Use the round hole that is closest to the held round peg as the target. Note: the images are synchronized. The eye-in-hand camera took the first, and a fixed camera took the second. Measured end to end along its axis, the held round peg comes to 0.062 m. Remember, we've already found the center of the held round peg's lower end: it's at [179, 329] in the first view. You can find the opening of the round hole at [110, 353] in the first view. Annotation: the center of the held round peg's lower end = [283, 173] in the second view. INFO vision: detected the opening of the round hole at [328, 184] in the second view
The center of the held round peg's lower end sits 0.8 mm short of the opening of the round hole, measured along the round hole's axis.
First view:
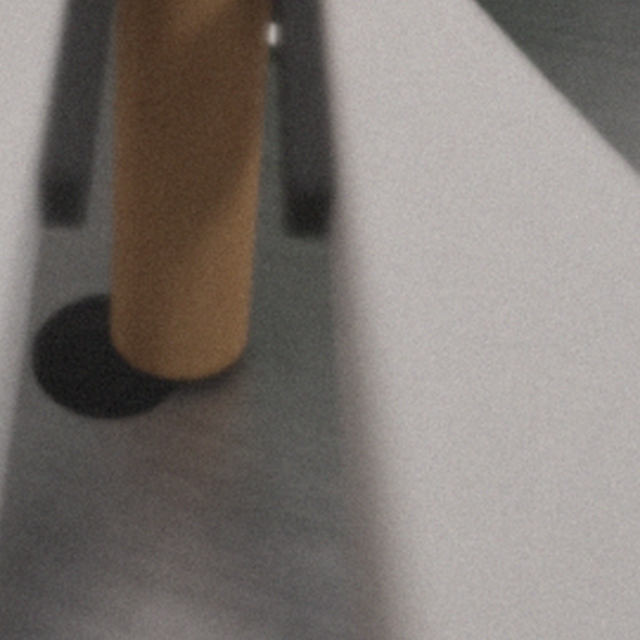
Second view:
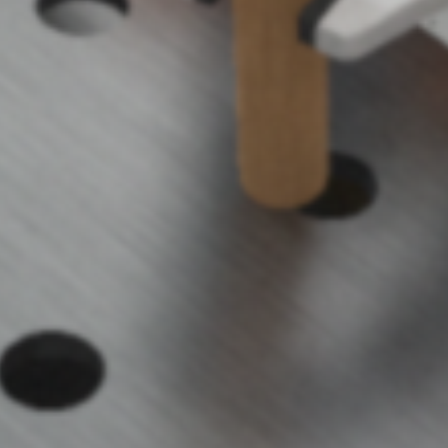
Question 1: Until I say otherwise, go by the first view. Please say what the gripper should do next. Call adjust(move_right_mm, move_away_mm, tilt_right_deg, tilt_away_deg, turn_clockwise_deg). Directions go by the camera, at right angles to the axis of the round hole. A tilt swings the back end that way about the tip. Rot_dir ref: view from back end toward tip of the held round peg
adjust(-5.1, -1.7, 0, -8, 0)
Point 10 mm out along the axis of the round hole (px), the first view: [110, 259]
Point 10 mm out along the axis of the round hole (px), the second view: [334, 122]
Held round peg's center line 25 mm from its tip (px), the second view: [280, 27]
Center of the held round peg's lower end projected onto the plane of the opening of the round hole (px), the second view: [282, 178]
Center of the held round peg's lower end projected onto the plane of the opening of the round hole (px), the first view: [178, 336]
